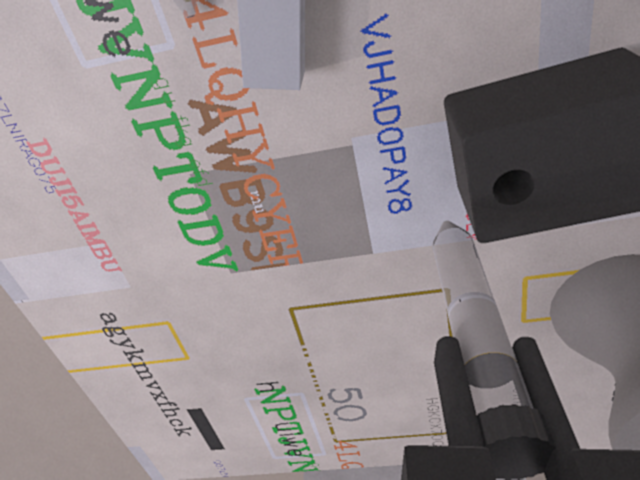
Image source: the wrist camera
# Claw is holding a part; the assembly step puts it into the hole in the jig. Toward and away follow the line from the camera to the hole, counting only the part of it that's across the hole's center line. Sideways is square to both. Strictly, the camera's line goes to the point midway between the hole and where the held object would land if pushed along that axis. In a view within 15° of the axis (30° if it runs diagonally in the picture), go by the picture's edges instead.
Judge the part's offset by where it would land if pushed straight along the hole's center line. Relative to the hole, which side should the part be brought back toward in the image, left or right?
Right
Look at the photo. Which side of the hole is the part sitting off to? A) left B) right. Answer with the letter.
A
